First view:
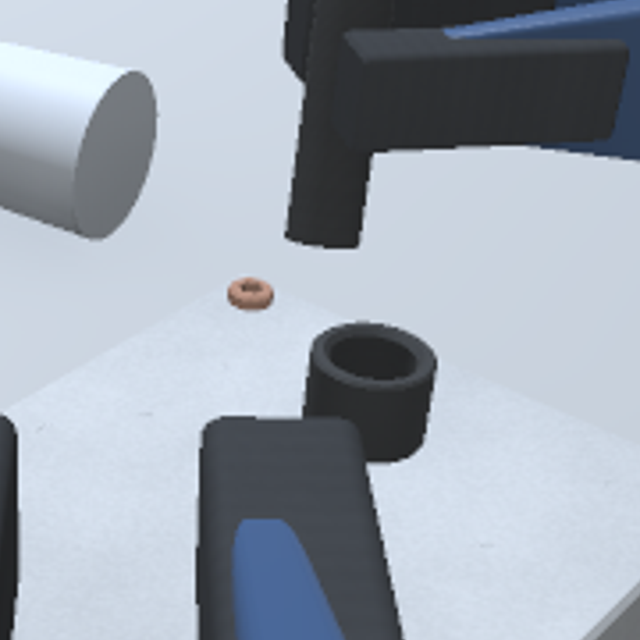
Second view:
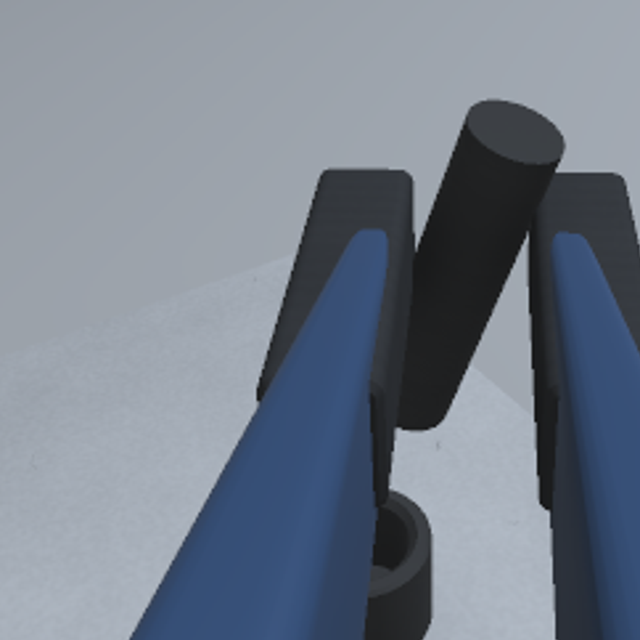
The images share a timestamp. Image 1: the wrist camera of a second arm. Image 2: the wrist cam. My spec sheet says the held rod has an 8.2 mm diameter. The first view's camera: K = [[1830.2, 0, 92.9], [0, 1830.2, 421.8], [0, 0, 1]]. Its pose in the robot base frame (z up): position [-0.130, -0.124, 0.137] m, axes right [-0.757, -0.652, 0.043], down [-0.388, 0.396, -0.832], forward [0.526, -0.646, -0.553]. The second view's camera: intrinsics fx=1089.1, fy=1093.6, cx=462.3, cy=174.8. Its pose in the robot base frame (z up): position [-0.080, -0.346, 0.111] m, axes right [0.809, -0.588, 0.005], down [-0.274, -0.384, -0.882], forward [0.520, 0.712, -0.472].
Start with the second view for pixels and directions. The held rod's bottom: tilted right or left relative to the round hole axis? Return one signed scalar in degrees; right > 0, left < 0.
-16
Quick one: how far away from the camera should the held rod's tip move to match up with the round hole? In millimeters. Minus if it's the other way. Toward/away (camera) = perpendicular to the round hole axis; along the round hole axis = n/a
-5.5
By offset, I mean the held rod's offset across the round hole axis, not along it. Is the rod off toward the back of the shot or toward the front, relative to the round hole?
Toward the back
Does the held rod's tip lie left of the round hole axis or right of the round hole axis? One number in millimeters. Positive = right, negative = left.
5.3
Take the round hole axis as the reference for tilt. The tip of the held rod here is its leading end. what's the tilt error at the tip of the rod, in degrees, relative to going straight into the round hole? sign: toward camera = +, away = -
-10°
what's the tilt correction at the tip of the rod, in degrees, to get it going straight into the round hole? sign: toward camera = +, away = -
+10°
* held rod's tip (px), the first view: (321, 241)
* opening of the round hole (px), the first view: (374, 352)
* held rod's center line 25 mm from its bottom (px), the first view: (354, 8)
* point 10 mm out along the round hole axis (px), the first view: (385, 274)
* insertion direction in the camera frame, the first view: [-0.04, 0.83, 0.55]
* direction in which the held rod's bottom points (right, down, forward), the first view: [-0.10, 0.96, 0.26]
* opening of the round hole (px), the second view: (357, 535)
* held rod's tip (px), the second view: (407, 396)
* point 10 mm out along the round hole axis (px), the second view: (353, 455)
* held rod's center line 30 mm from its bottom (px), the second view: (509, 147)
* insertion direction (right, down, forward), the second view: [0.00, 0.88, 0.47]
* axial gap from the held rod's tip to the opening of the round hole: 11.9 mm
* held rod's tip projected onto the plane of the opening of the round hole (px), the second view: (409, 490)
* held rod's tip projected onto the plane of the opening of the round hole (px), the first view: (310, 335)
